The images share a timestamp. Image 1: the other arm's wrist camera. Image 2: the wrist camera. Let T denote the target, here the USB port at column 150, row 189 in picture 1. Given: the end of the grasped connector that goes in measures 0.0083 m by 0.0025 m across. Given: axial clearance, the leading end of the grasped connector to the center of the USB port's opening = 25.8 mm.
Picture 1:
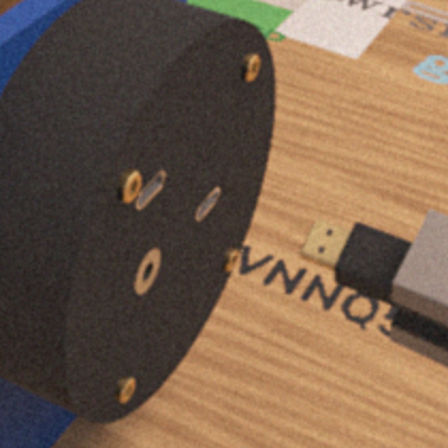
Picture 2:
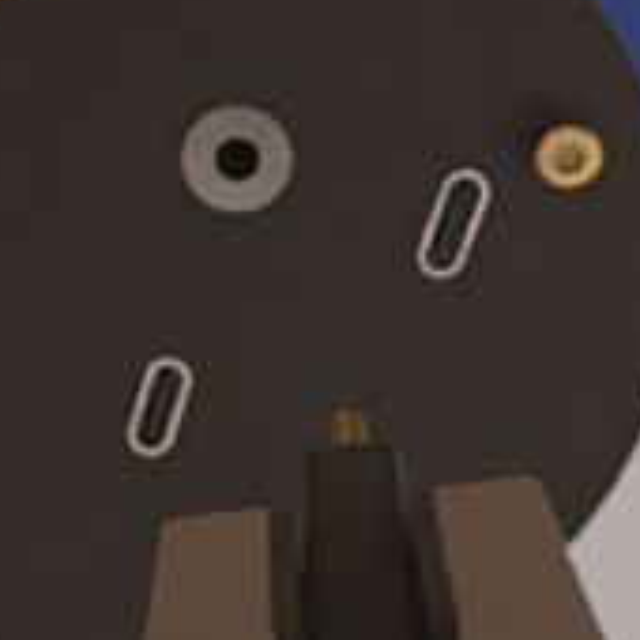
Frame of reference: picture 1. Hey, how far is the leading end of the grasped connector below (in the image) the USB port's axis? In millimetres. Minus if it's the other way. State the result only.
-2.1

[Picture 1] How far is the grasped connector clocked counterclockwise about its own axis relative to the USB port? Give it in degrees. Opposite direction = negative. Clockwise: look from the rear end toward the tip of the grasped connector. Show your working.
Across its tip, its midline runs from (298, 257) to (317, 218)
Matched to the USB port, that would run from (299, 250) to (316, 225)
So it's rolled about 25° counterclockwise
=> 25

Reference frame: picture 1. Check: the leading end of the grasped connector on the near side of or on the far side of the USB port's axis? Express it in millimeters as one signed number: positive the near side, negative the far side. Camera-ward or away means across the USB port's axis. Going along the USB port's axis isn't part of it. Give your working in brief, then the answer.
Picture 1: tip at (308, 237), USB port at (150, 189)
Picture 2: tip at (351, 457), USB port at (453, 224)
Let g be the gap along the axis, d the offset away from picture 1's camera, and s the offset downward in picture 1
s ≈ -2.1 mm
In picture 1 it looks 28.7 mm out along the axis: 0.92 g + 0.38 d = 28.7
In picture 2 it looks -11.6 mm across the axis (right is positive): -0.97 d - 0.25 s = -11.6
Solving: g = 26.0 mm, d = 12.5 mm
=> -12.5

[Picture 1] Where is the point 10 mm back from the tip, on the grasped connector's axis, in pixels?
(360, 257)

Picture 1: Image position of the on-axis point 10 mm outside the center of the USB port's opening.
(202, 209)

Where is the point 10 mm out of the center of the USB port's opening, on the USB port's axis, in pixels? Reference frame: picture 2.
(465, 269)

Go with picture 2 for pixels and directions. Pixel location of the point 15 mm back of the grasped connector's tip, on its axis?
(360, 566)

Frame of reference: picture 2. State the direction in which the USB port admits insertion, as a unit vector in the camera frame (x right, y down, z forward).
[-0.02, -0.50, 0.87]

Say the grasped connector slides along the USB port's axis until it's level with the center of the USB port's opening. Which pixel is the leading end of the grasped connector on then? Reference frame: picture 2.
(337, 317)

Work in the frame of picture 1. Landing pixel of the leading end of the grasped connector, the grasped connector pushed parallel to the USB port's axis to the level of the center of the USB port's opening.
(179, 188)
